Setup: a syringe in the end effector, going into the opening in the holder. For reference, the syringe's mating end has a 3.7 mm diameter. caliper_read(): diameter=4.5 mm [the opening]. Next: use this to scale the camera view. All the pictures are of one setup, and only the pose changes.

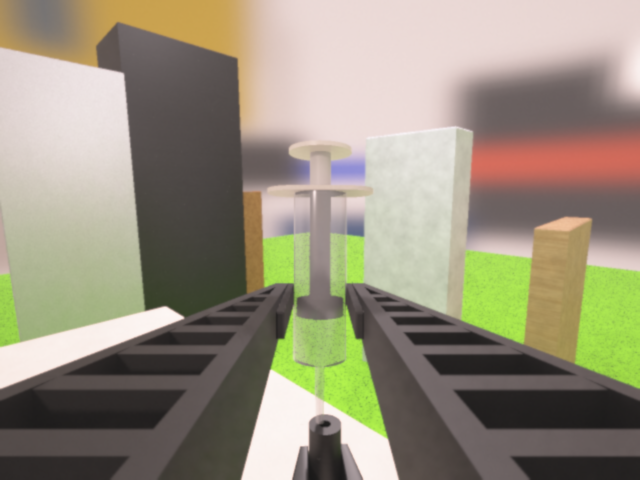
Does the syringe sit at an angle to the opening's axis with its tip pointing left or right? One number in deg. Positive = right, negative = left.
0
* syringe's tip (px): (319, 421)
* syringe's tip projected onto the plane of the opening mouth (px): (319, 424)

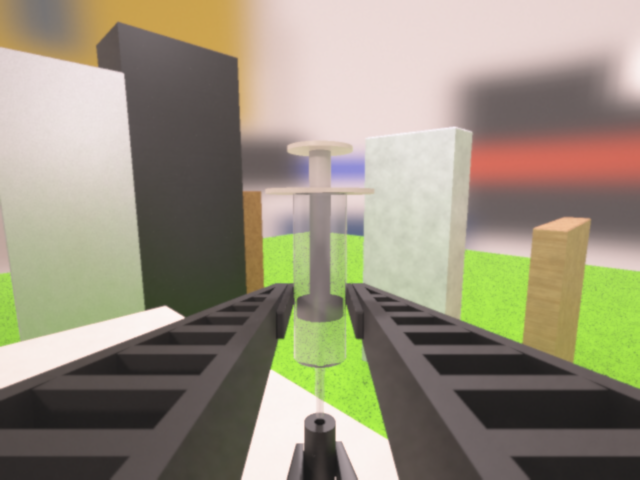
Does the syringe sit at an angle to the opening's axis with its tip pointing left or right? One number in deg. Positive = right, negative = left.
0
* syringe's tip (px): (320, 415)
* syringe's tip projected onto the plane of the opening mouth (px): (320, 421)

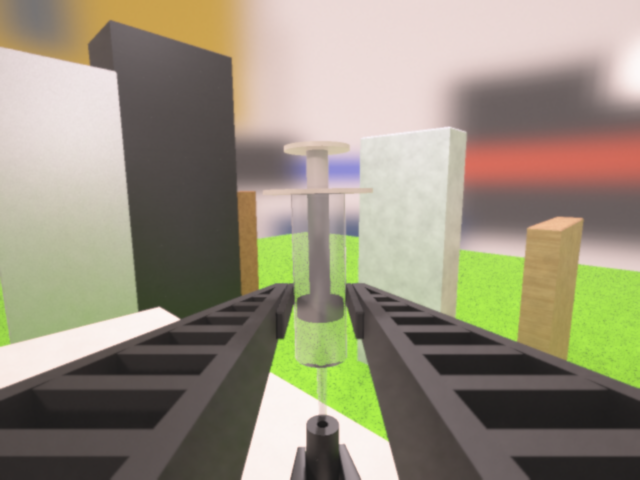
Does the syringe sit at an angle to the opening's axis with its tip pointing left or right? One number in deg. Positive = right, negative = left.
1
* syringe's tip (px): (322, 414)
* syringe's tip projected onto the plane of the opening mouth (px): (322, 414)

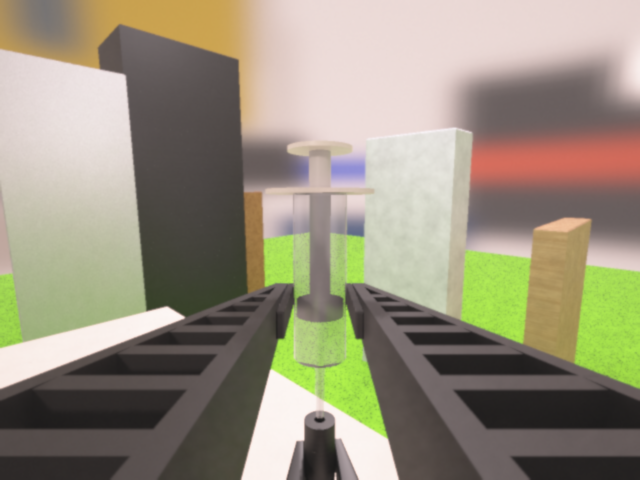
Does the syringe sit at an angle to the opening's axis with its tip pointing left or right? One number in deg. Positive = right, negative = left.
0
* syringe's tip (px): (320, 415)
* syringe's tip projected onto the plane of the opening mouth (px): (320, 424)

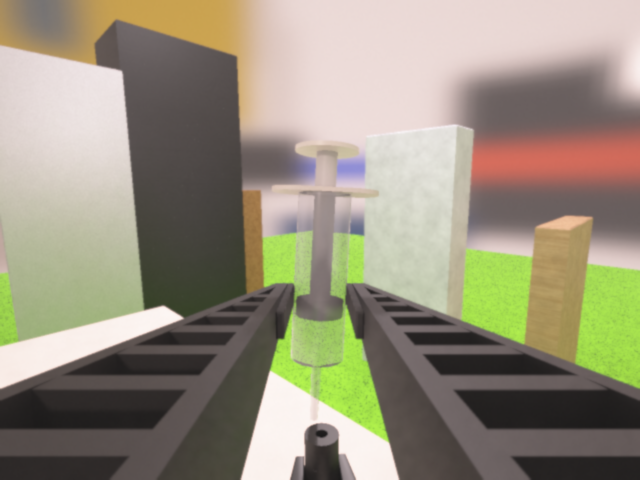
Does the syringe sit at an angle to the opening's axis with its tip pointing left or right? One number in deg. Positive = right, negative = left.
-3
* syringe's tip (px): (313, 418)
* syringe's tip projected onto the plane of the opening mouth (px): (313, 419)
